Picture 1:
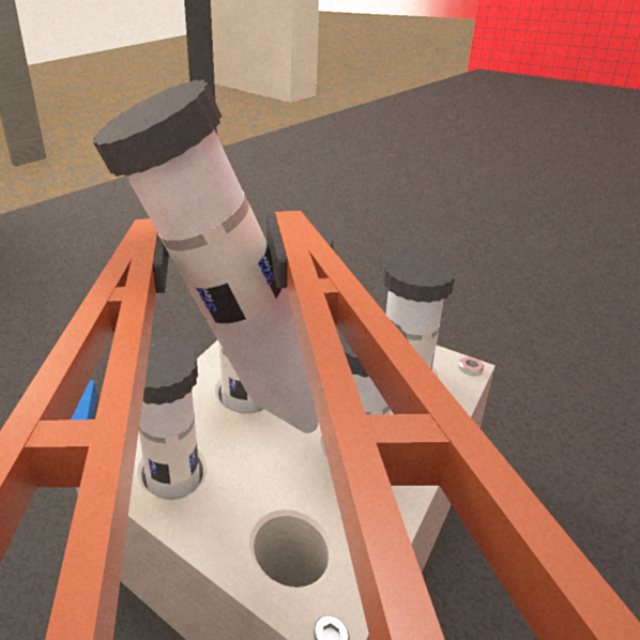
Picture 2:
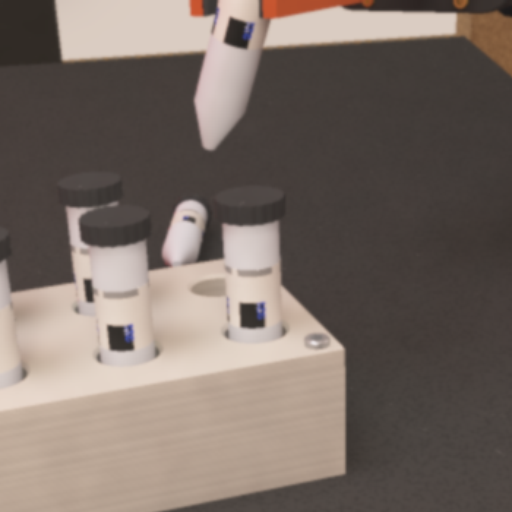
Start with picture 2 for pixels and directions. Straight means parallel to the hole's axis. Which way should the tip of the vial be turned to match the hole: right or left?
Right

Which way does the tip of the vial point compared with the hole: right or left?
Left

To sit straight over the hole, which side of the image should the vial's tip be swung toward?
Right

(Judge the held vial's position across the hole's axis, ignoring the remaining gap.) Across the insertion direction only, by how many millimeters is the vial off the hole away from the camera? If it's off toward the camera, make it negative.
+3.7 mm

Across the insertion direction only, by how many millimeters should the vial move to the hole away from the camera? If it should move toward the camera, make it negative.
-3.7 mm

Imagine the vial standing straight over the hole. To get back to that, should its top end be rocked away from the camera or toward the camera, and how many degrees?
Away from the camera, 13.1 degrees.

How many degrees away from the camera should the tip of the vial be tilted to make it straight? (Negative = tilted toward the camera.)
-13.1°
